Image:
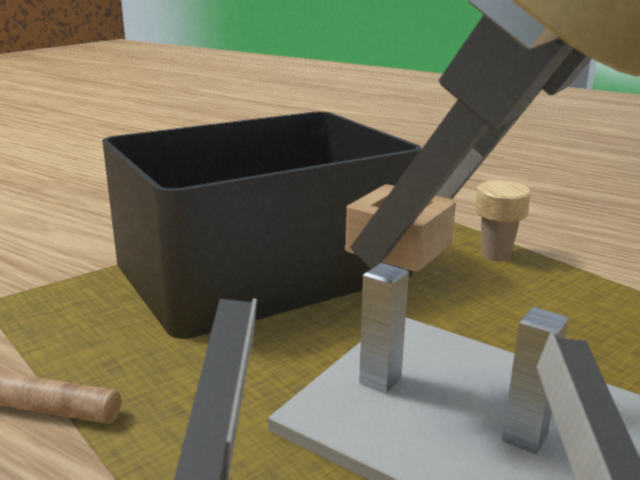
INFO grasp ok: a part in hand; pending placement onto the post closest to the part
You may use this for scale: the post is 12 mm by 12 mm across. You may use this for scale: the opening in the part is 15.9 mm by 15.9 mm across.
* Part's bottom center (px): x=399, y=247
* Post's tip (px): x=386, y=271
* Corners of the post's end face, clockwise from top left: x=366, y=272, x=381, y=262, x=405, y=269, x=391, y=280
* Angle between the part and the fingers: 31°
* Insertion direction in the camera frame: [-0.01, 0.92, 0.40]
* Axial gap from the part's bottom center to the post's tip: 12 mm
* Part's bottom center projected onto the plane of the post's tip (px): x=397, y=278
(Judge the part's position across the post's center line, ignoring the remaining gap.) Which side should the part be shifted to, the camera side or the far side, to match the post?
The far side, 6 mm.
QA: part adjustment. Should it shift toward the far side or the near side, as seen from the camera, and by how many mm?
Far side, 6 mm
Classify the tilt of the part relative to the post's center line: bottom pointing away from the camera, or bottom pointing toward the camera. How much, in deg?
Away, 1°
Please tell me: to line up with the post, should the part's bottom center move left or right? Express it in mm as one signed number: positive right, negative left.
-4
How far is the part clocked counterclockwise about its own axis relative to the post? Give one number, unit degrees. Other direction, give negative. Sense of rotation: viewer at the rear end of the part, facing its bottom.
1
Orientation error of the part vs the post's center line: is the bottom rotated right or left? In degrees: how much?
Left, 1°
